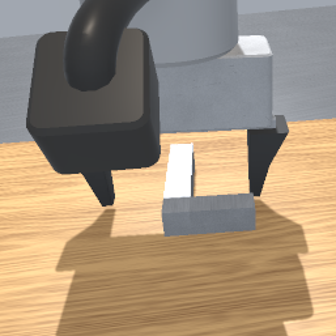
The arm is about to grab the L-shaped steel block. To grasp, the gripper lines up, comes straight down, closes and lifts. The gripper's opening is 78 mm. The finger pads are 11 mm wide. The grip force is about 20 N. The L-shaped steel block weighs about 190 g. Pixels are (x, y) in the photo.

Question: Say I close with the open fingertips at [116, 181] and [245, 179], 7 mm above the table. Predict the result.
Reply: It's held firmly, and lifts cleanly.
